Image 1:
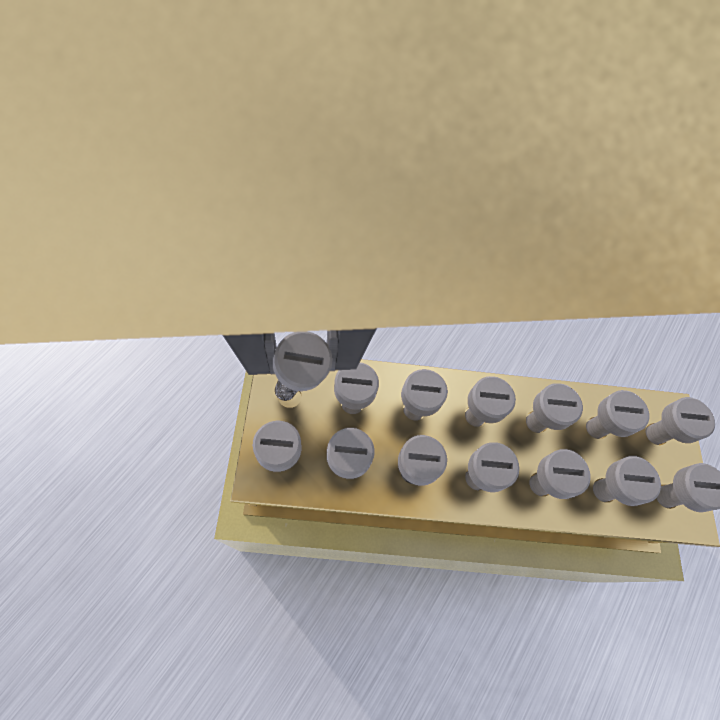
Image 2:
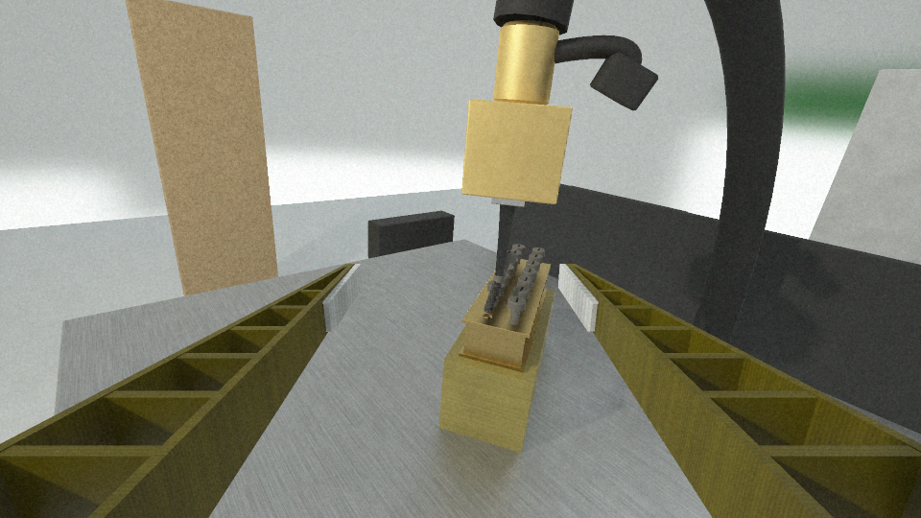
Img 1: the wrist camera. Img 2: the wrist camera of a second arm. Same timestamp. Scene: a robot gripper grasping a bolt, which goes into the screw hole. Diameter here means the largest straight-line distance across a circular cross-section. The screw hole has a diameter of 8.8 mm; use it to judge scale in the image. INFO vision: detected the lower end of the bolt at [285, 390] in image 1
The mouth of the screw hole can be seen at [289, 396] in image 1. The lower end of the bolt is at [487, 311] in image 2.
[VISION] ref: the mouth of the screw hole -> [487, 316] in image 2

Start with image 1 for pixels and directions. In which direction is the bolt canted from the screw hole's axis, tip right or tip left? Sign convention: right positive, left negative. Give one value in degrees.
-6
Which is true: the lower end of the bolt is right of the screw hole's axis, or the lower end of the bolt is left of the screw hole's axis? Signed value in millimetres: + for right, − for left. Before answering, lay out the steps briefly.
Tip at [285, 390], screw hole at [289, 396]
Gap along the axis ≈ 5.4 mm
Pushed straight in, it lands at [286, 395]
Its miss has a component of 3.7 px left
Scale that way ≈ 2.7 px/mm
Offset = 3.7 / 2.7 = 1.4 mm
Answer: -1.4
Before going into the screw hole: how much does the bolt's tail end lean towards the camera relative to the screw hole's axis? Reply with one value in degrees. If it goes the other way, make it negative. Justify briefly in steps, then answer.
Tip at [285, 390]
50 mm back along its center line: [301, 363]
If it were straight, that would be at [275, 326]
The difference has a component of 37.0 px closer to the camera
At about 3.3 px/mm, that's 37.0 / 3.3 = 11.2 mm
Its tail end leans asin(11.2 / 50) = 13° that way, so its tip points farther from the camera
Answer: 13
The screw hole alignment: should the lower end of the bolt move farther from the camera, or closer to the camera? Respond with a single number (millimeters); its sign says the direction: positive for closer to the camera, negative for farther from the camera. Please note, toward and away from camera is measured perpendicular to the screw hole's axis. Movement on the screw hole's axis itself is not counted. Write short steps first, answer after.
Image 1: tip at [285, 390], screw hole at [289, 396]
Image 2: tip at [487, 311], screw hole at [487, 316]
Let g be the gap along the axis, d the offset away from image 1's camera, and s the offset to the right in image 1
s ≈ -1.4 mm
In image 1 it looks 2.4 mm out along the axis: 0.34 g + 0.94 d + 0.01 s = 2.4
In image 2 it looks 4.0 mm out along the axis: 0.87 g - 0.03 d + 0.48 s = 4.0
Solving: g = 5.4 mm, d = 0.6 mm
Answer: 0.6
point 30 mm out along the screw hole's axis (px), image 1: [285, 364]
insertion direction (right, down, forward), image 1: [-0.08, 0.41, 0.91]
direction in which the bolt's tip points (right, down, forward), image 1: [-0.23, 0.21, 0.95]
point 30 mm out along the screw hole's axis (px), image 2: [491, 285]
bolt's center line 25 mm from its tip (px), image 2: [496, 285]
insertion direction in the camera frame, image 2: [-0.08, 0.93, 0.36]
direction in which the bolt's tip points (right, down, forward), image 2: [-0.30, 0.92, 0.25]
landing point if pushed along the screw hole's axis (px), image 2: [486, 317]
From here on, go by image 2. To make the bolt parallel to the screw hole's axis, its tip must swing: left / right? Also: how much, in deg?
13 degrees right
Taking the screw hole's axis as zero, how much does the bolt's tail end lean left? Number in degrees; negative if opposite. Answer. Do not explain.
-13
